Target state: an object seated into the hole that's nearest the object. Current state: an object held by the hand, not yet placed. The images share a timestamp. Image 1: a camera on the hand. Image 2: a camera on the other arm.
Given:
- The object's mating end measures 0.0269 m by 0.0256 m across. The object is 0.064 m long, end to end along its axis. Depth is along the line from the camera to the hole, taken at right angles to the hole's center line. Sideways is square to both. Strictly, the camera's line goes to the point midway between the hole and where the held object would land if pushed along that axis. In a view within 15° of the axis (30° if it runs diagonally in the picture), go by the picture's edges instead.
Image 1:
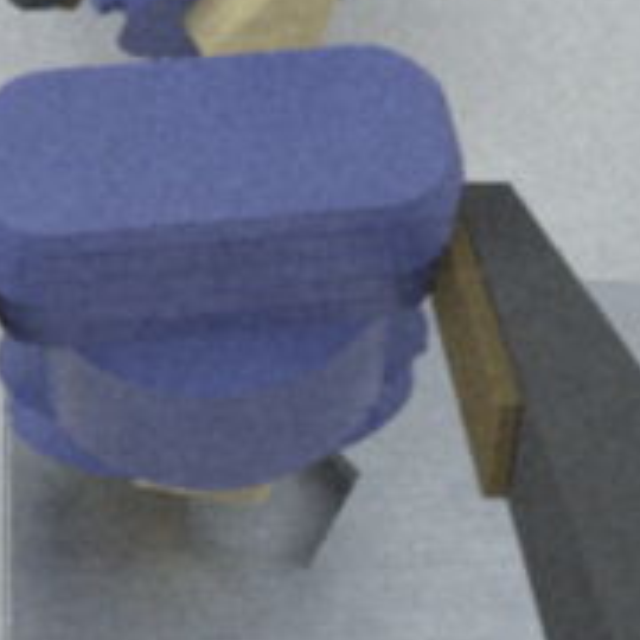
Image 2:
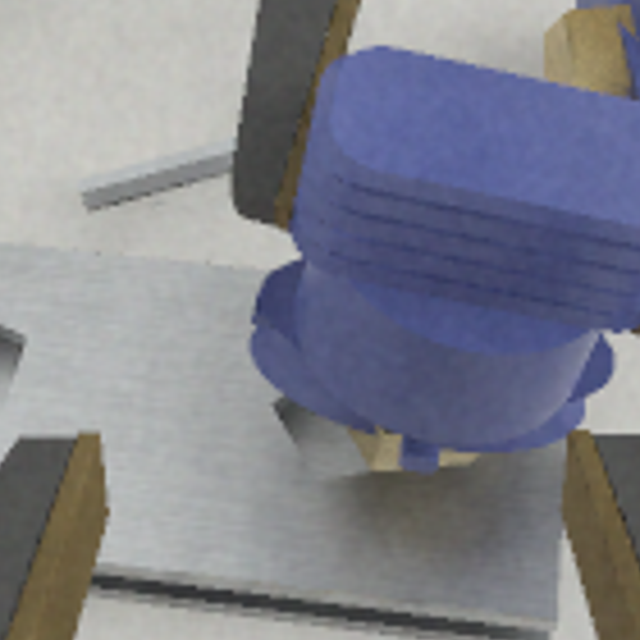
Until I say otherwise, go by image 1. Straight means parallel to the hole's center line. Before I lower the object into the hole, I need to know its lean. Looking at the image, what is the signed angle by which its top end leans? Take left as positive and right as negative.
9°
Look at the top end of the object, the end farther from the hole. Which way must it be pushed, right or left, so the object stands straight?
Right
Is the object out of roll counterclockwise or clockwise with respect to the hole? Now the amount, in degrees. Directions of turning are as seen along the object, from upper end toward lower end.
1° counterclockwise
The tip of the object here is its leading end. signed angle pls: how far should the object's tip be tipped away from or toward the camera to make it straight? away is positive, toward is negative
-5°
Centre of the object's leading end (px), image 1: (213, 421)
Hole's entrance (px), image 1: (265, 475)
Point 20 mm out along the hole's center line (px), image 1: (297, 414)
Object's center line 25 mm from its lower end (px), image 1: (212, 332)
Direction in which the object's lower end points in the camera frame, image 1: [0.00, 0.61, 0.80]
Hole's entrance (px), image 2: (353, 414)
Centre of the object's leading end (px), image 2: (405, 407)
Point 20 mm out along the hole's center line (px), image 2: (353, 345)
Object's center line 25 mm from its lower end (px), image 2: (442, 321)
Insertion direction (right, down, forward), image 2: [0.02, 0.55, 0.84]
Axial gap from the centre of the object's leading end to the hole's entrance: 9.8 mm
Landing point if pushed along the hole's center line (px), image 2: (404, 439)
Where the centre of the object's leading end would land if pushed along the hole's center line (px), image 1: (200, 451)
